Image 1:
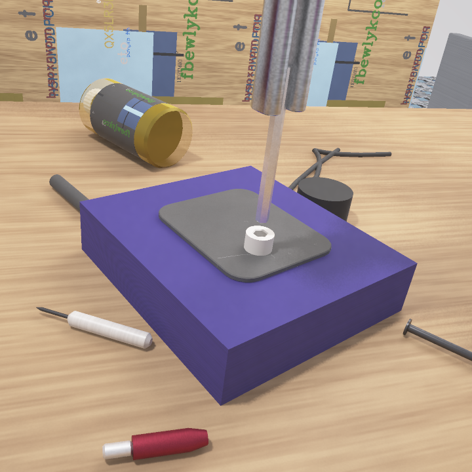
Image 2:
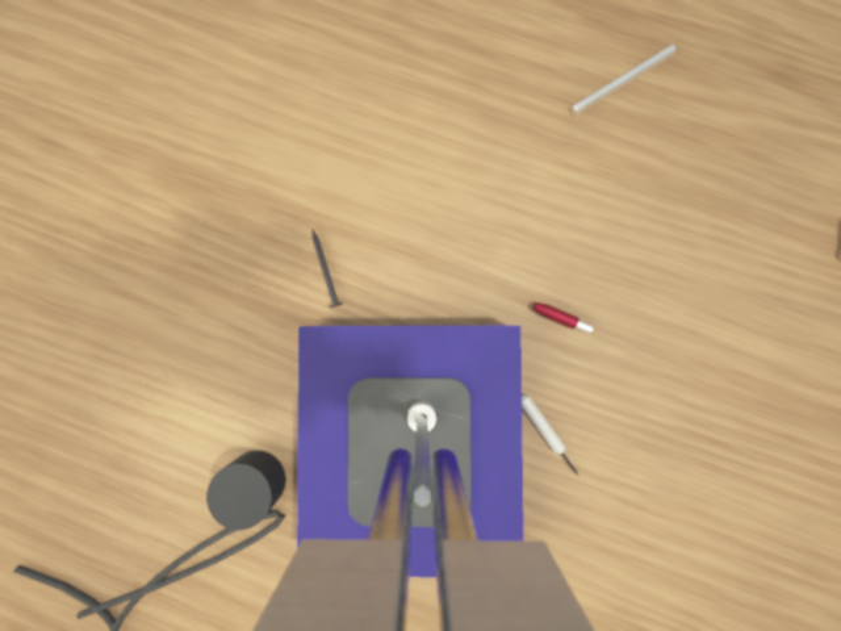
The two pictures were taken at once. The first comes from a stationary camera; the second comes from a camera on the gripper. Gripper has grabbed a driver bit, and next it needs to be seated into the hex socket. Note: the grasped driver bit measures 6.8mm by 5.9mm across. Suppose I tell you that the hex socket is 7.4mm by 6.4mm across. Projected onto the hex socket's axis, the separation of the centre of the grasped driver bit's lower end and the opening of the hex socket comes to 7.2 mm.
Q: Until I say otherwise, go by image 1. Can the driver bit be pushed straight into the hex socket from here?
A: Yes. It's lined up and straight, so guide it straight in.
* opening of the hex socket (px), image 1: (260, 232)
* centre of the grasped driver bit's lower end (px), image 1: (261, 220)
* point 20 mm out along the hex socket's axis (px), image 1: (265, 198)
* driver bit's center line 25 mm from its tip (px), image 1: (268, 175)
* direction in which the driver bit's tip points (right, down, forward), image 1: [-0.10, 0.86, 0.50]
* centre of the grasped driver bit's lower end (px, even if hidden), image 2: (422, 422)
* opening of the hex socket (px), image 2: (421, 418)
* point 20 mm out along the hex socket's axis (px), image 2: (421, 430)
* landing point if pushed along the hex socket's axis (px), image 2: (422, 419)
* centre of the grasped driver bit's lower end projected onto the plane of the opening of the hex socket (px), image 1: (259, 232)
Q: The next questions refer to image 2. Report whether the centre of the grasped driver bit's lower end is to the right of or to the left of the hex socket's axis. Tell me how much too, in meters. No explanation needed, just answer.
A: 0.0002 m right
